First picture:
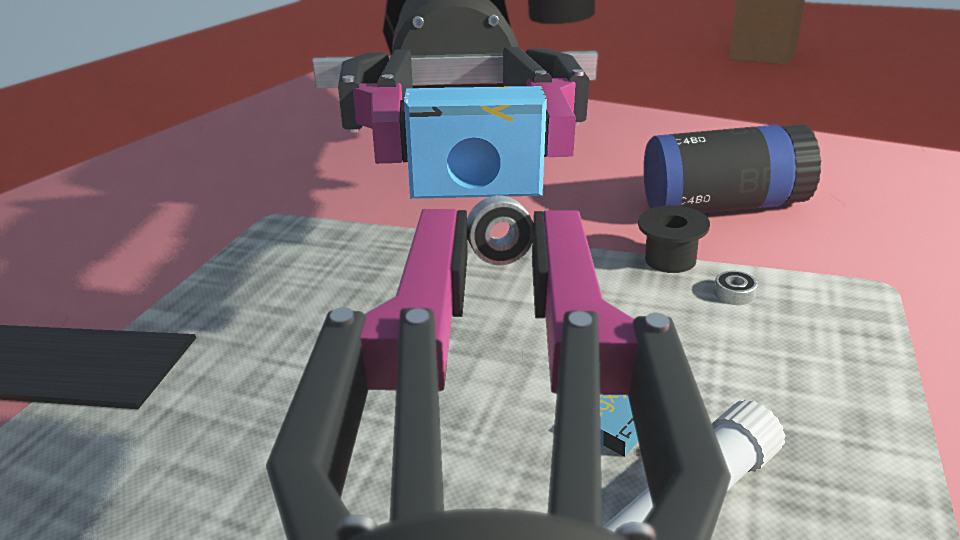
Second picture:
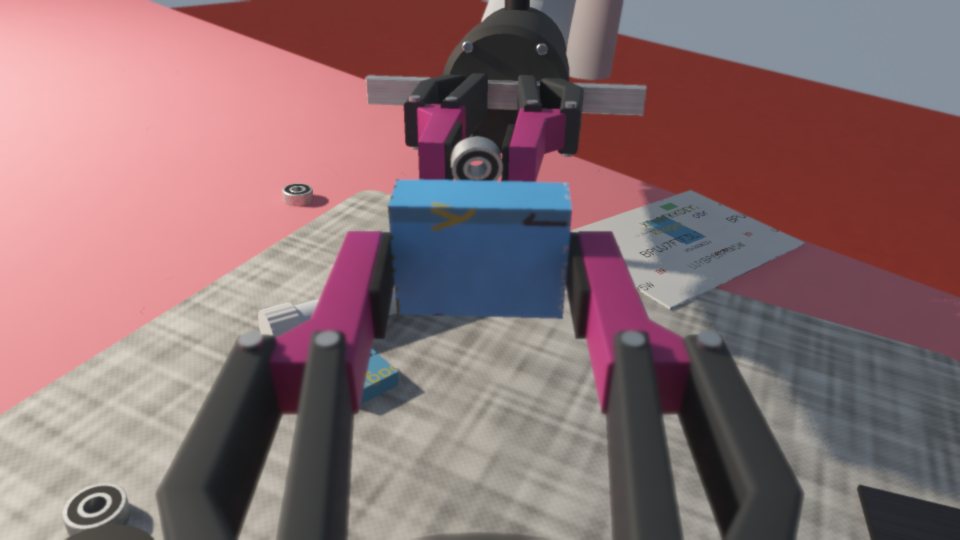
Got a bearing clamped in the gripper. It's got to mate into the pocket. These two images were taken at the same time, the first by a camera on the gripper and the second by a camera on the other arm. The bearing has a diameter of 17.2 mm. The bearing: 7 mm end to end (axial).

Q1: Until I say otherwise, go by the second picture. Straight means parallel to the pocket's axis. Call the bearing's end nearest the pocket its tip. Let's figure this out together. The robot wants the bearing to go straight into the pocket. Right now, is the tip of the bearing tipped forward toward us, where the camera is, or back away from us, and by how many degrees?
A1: Back away from us, 8.9 degrees.
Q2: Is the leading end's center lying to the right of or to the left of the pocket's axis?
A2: left
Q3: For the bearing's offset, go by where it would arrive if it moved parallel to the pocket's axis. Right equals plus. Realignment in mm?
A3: 4.5 mm
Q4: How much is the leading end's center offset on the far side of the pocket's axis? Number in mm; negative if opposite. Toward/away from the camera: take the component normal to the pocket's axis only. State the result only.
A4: -0.1
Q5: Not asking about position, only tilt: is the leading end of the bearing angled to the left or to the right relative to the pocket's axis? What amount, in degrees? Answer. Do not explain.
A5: 7.9° right
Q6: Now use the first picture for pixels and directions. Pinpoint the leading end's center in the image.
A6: (497, 227)
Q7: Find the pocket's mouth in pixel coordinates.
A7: (473, 163)
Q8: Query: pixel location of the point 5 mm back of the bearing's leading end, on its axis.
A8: (501, 232)
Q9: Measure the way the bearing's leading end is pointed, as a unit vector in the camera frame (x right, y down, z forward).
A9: [-0.17, -0.34, 0.92]
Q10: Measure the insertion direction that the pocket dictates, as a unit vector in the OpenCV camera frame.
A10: [-0.05, -0.50, 0.87]
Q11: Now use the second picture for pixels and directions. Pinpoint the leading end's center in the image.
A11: (477, 168)
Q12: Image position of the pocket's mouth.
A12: (485, 245)
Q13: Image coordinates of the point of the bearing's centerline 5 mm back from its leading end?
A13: (476, 160)
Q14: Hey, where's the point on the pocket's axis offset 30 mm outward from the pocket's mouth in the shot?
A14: (488, 195)
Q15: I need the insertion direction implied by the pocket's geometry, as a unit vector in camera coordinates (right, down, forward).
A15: [-0.04, 0.56, -0.83]
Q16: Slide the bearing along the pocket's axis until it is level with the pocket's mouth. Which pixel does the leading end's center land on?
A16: (469, 243)
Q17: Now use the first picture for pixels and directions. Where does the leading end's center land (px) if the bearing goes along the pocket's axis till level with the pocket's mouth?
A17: (487, 161)
